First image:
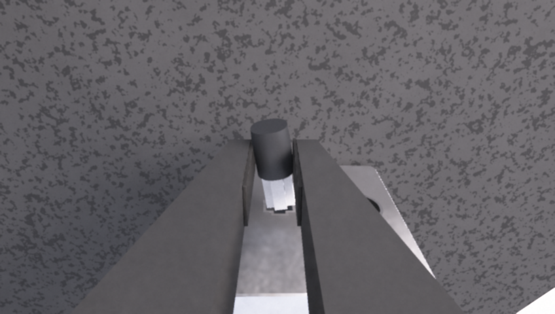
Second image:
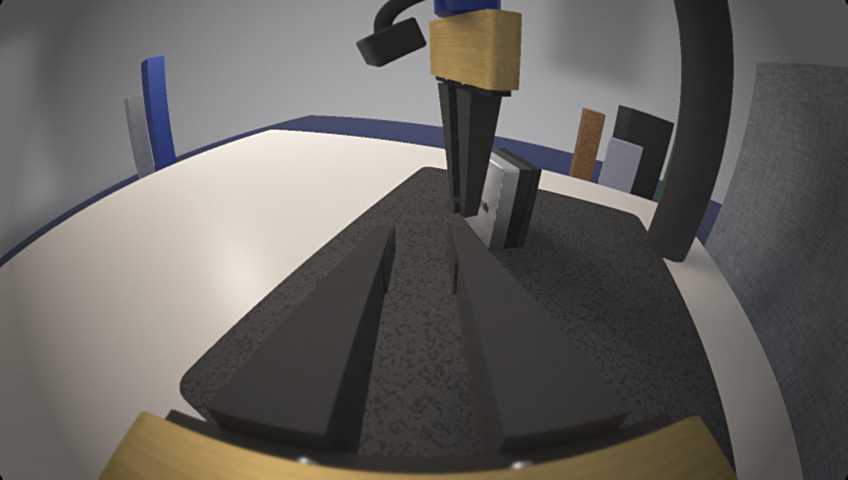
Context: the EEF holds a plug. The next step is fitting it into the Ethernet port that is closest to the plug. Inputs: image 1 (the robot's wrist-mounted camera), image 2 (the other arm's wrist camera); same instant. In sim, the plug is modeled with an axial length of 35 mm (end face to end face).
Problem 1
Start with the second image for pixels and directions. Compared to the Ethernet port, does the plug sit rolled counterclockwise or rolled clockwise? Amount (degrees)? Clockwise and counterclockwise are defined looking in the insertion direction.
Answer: Clockwise, 3°
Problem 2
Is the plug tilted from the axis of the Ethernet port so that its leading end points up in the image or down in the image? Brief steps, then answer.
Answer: Leading end at (480, 201)
30 mm back along its center line: (455, 205)
If it were straight, that would be at (452, 202)
The difference has a component of 2.8 px down in the image
At about 1.03 px/mm, that's 2.8 / 1.03 = 2.7 mm
Its back end leans asin(2.7 / 30) = 5° that way, so its leading end points up in the image
Answer: Up
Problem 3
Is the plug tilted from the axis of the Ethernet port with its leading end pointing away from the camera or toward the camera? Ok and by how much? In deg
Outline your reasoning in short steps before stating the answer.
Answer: If it were straight, the plug would be seen about 64° from end-on
It's seen about 55° from end-on
Its back end leans 64 - 55 = 9° toward the camera, so its leading end points away from the camera
Answer: Away, 9°
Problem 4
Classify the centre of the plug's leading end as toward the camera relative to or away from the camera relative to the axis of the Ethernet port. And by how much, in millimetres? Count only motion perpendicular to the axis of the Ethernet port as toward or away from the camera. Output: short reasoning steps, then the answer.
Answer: The second image: leading end at (480, 201), Ethernet port at (485, 207)
The first image: leading end at (281, 202), Ethernet port at (279, 206)
Let g be the gap along the axis, d the offset away from the second image's camera, and s the offset downward in the second image
s ≈ -6.9 mm
In the second image it looks 5.2 mm out along the axis: 0.89 g + 0.45 d + 0.01 s = 5.2
In the first image it looks 0.7 mm across the axis (right is positive): 0.85 d - 0.53 s = 0.7
Solving: g = 7.7 mm, d = -3.5 mm
Answer: Toward, 3.5 mm
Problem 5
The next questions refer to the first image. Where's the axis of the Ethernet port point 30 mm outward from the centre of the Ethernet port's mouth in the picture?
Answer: (282, 146)
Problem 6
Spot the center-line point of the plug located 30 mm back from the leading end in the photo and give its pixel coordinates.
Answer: (270, 138)
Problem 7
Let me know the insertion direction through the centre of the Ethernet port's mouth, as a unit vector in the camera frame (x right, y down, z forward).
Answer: [-0.05, 0.88, 0.48]
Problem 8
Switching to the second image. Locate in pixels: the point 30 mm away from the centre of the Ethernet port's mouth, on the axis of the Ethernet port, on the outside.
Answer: (459, 209)
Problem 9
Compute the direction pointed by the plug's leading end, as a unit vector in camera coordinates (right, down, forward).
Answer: [0.90, -0.19, 0.40]
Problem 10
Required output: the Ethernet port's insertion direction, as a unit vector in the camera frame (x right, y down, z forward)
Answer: [0.96, -0.09, 0.26]
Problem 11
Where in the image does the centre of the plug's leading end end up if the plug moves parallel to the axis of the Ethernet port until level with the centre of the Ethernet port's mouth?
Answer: (486, 201)
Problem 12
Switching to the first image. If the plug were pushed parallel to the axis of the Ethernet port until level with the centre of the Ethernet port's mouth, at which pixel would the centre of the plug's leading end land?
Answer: (280, 216)
